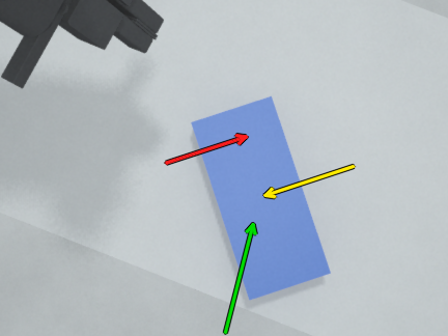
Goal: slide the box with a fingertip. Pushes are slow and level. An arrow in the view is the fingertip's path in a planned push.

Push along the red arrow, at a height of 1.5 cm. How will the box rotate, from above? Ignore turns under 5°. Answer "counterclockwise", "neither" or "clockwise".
clockwise
